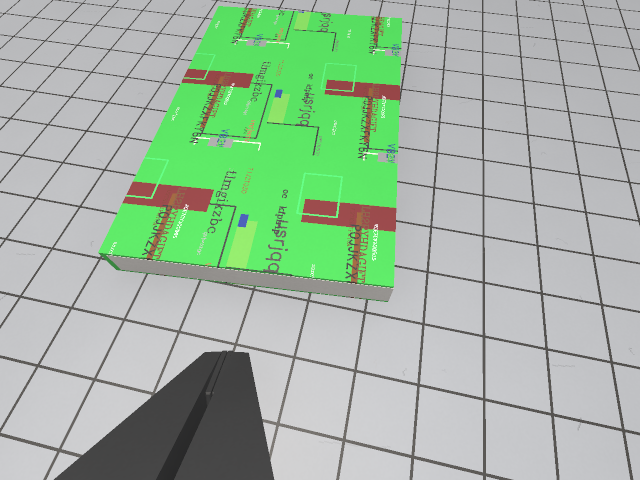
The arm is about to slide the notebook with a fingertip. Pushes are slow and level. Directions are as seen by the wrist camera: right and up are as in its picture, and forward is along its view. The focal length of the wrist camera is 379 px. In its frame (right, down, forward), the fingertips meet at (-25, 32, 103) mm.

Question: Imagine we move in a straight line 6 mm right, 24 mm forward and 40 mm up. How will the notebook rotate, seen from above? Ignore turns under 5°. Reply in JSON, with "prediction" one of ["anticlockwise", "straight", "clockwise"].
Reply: {"prediction": "straight"}
